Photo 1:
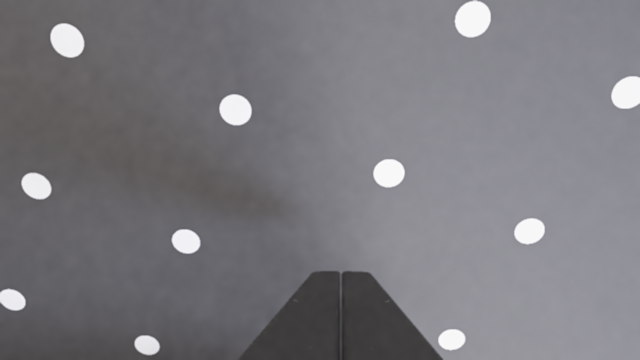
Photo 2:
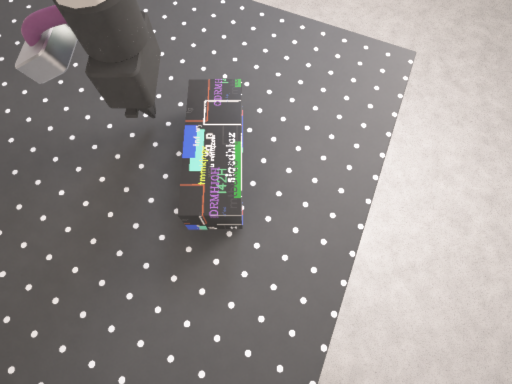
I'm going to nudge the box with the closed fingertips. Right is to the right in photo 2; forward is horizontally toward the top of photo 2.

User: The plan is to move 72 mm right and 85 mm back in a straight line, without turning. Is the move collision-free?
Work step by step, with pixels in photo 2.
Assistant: Path of the gripper's tip: (154, 114) to (208, 178)
Height above the table: 14 mm to 14 mm
After 68 mm, a finger hits the box at (184, 131).
Answer: No
